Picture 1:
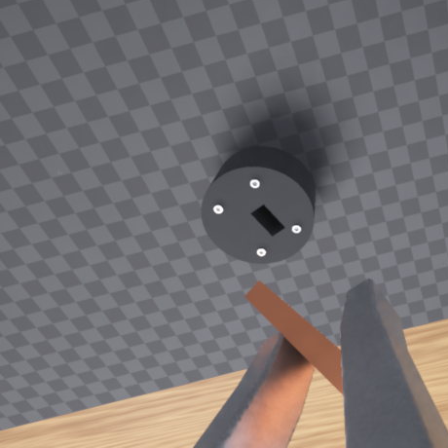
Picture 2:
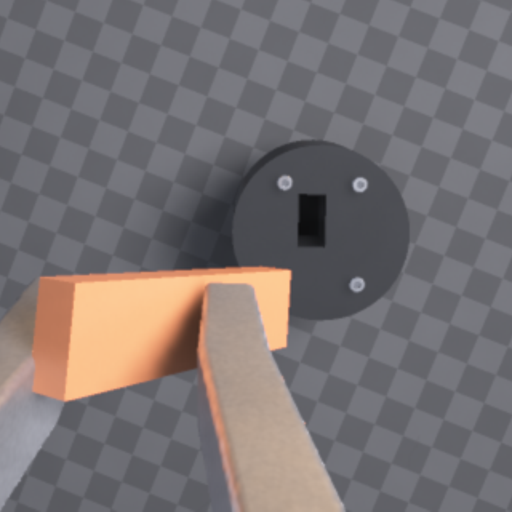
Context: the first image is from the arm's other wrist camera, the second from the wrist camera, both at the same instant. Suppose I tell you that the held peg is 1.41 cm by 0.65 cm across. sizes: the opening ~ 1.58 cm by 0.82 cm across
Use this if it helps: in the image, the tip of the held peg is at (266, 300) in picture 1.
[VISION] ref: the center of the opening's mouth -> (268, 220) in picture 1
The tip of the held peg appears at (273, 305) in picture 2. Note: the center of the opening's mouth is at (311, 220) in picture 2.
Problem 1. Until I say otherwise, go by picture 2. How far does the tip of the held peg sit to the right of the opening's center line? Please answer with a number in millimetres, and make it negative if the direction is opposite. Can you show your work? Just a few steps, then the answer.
Leading end at (273, 305), opening at (311, 220)
Gap along the axis ≈ 73.4 mm
Pushed straight in, it lands at (262, 232)
Its miss has a component of 49.5 px left
Scale that way ≈ 3.39 px/mm
Offset = 49.5 / 3.39 = 14.6 mm
So: -14.6
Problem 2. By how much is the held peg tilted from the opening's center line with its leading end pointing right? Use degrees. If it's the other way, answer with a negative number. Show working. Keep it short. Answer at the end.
Leading end at (273, 305)
50 mm back along its center line: (88, 332)
If it were straight, that would be at (291, 430)
The difference has a component of 208.7 px left
At about 7.92 px/mm, that's 208.7 / 7.92 = 26.4 mm
Its rear end leans asin(26.4 / 50) = 32° that way, so its leading end points right
So: 32
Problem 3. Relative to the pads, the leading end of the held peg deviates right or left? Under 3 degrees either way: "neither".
Right
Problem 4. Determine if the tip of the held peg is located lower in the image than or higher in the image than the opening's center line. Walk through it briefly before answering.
Leading end at (273, 305), opening at (311, 220)
Gap along the axis ≈ 73.4 mm
Pushed straight in, it lands at (262, 232)
Its miss has a component of 11.9 px toward the bottom of the picture
Scale that way ≈ 3.36 px/mm
Offset = 11.9 / 3.36 = 3.5 mm
So: Lower
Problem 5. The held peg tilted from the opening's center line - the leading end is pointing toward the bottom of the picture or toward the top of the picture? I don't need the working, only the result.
Down
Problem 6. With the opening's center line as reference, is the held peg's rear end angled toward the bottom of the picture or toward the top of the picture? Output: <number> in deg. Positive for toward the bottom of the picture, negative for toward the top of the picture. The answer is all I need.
-10
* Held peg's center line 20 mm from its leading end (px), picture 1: (296, 327)
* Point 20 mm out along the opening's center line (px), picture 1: (262, 242)
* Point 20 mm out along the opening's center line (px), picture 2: (319, 233)
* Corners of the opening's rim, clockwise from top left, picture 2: (298, 193), (326, 194), (325, 247), (297, 246)
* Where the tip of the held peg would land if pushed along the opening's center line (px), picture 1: (286, 198)
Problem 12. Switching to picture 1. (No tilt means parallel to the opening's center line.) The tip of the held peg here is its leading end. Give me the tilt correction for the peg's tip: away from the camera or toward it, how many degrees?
Toward the camera, 20°
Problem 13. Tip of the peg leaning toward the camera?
No
